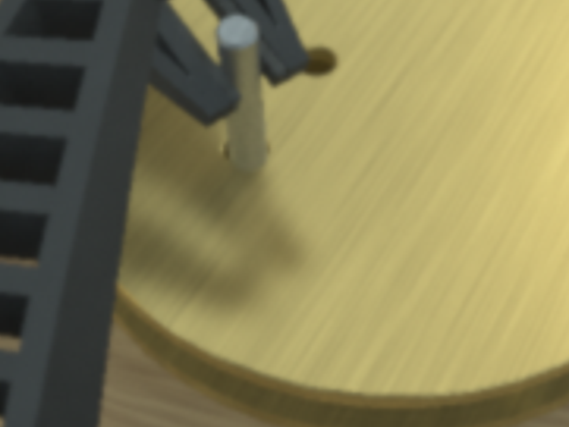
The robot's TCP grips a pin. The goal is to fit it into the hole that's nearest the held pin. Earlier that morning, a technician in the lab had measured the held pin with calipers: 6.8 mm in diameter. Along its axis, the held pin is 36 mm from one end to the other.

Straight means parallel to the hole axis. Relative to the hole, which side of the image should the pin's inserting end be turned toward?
Left
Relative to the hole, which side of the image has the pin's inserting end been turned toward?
Right
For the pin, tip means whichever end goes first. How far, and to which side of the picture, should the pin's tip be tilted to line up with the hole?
2° to the left
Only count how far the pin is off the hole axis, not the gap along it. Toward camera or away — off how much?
4.1 mm toward the camera.
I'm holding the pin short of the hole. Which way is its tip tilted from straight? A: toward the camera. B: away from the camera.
B
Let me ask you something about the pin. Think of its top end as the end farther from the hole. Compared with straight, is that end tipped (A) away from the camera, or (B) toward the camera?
B
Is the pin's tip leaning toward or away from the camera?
It's leaning away from the camera.
